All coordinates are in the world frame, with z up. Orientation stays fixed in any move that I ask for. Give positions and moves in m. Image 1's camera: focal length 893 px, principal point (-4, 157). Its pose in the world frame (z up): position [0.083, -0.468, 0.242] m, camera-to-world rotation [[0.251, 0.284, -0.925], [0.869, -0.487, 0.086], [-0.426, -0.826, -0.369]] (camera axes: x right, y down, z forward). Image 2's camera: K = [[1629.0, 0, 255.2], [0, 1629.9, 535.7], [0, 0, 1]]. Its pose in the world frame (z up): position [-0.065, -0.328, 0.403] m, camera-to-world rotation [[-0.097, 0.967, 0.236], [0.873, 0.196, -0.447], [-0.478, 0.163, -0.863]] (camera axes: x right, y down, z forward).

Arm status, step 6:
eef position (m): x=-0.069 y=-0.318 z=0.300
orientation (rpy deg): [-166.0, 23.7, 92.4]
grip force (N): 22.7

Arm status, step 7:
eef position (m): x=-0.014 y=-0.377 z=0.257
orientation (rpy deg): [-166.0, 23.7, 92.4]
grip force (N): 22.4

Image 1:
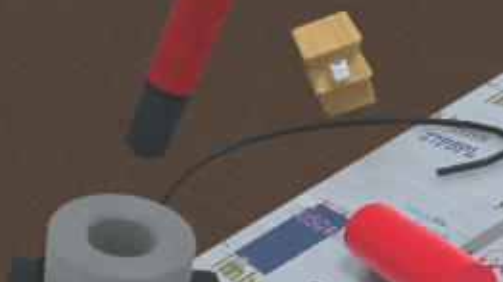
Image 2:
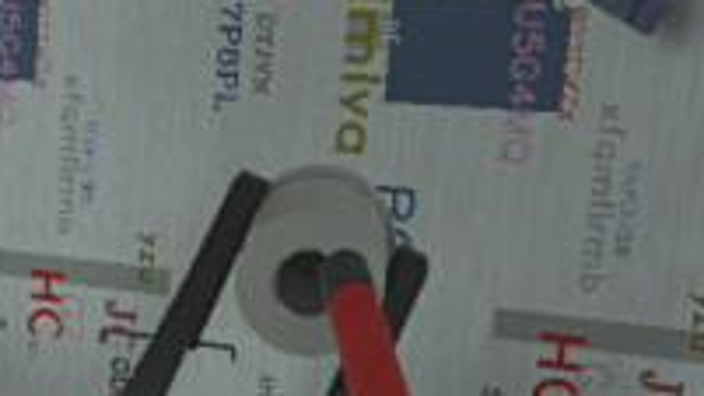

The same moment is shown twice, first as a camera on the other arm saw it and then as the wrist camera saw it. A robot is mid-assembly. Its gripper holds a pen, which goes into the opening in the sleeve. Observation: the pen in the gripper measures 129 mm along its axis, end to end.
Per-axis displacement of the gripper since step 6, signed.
x=0.055 y=-0.059 z=-0.043

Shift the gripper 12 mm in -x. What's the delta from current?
x=-0.012 y=0.000 z=0.000
